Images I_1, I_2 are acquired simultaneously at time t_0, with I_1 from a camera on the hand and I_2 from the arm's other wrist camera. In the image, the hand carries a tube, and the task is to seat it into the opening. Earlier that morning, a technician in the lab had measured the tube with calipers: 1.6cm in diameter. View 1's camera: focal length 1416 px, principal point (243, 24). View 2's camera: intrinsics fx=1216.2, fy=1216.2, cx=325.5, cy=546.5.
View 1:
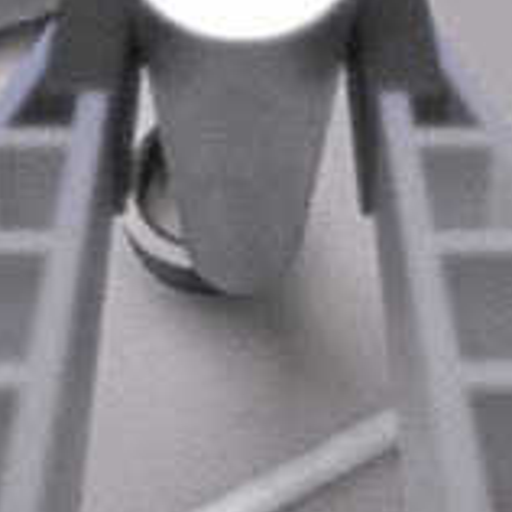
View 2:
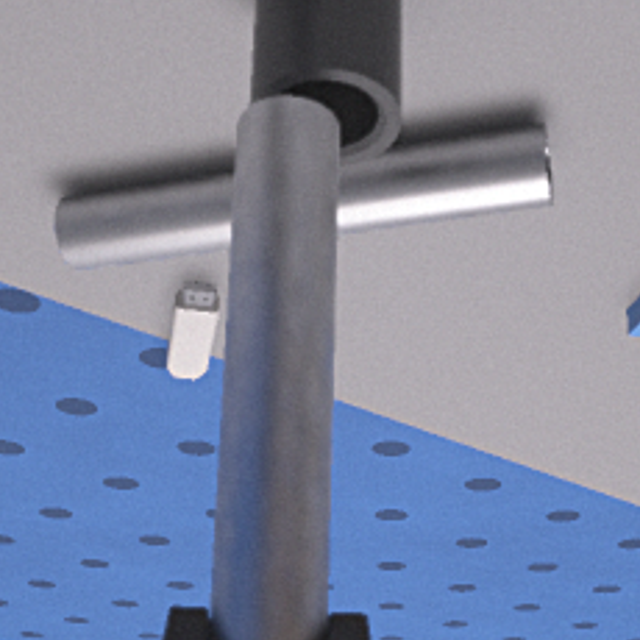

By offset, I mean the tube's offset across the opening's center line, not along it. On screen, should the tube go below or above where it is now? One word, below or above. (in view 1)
above

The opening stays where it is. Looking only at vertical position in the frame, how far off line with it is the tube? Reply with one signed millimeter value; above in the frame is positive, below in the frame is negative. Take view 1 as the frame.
-9.6 mm

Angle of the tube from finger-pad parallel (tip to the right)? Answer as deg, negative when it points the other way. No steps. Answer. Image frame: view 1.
0

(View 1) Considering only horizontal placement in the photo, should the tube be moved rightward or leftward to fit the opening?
It should be moved leftward.

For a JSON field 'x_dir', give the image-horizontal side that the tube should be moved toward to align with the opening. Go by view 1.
left

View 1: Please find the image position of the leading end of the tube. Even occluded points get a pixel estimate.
(243, 233)

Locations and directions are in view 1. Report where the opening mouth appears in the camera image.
(201, 177)

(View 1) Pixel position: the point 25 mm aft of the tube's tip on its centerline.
(243, 192)

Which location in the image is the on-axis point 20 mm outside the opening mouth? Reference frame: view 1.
(196, 142)

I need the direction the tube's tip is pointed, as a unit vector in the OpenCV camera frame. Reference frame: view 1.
[0.00, 0.33, 0.95]

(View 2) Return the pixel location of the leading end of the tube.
(288, 130)

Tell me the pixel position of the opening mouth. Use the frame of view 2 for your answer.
(325, 121)

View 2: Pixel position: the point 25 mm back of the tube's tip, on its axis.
(282, 271)

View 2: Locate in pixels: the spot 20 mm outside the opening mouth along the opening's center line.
(322, 225)

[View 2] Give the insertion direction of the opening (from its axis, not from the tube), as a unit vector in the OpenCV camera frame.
[0.02, -0.95, 0.31]

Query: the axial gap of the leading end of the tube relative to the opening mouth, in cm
0.96

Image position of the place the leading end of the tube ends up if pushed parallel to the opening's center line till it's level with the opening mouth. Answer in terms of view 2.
(290, 79)

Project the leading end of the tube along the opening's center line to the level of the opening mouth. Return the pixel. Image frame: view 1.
(243, 246)

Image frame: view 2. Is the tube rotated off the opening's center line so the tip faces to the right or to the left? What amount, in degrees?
0 deg
